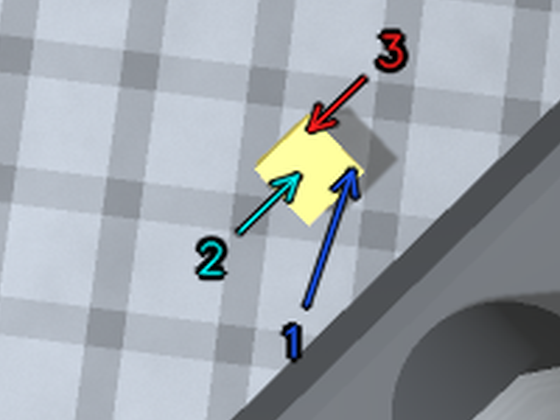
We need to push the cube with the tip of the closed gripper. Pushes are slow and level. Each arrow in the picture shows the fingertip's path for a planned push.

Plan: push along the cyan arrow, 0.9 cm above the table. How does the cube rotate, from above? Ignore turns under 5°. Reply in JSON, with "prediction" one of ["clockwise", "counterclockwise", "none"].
{"prediction": "none"}
